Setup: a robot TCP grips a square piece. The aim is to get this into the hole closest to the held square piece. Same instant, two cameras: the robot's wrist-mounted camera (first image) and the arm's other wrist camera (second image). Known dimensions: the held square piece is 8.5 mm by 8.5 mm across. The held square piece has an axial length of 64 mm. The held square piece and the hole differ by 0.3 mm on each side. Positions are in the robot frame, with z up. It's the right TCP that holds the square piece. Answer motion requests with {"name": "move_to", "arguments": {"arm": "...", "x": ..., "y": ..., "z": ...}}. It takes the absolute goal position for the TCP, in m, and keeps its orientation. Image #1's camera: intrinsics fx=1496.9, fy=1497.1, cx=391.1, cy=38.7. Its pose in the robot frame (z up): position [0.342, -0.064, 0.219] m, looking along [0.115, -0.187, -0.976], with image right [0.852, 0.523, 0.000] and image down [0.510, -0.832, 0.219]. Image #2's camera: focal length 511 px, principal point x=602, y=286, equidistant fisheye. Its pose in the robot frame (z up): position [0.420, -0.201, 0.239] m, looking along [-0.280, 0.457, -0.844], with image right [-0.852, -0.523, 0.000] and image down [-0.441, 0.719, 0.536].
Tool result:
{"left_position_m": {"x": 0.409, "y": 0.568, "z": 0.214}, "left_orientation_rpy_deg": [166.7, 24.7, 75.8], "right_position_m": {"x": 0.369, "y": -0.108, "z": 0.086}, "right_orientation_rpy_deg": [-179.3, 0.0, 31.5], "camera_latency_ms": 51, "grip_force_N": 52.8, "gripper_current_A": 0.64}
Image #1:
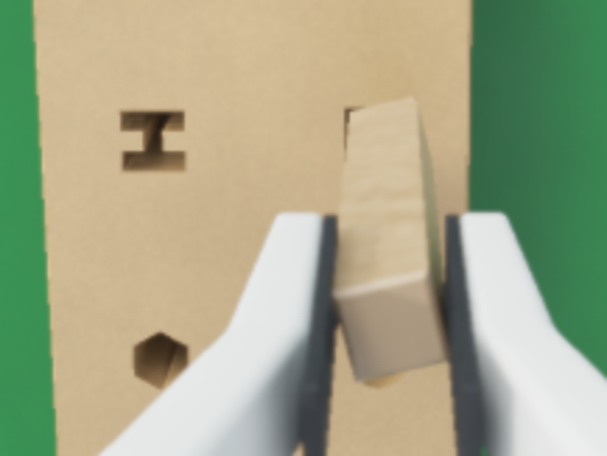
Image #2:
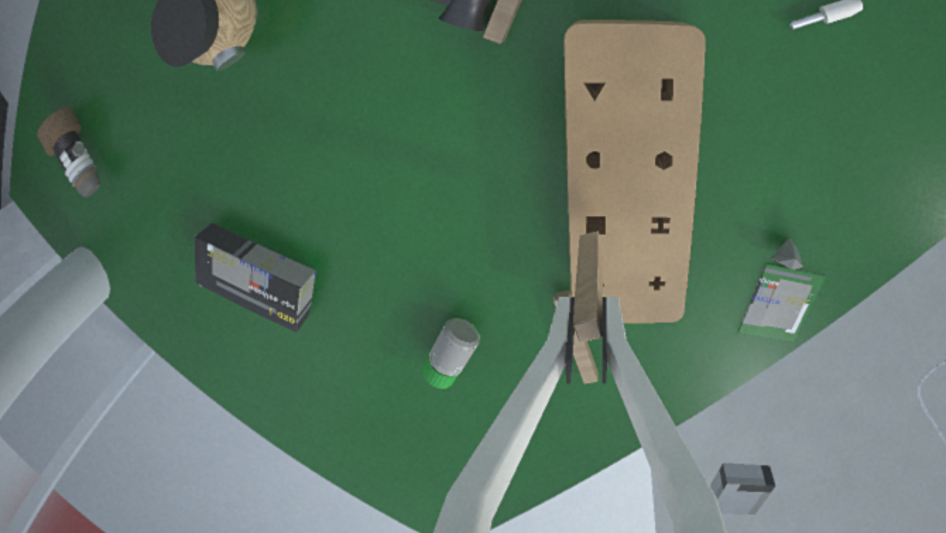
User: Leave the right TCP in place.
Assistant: {"name": "move_to", "arguments": {"arm": "right", "x": 0.369, "y": -0.108, "z": 0.086}}
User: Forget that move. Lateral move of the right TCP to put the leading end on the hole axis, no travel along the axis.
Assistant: {"name": "move_to", "arguments": {"arm": "right", "x": 0.369, "y": -0.112, "z": 0.086}}
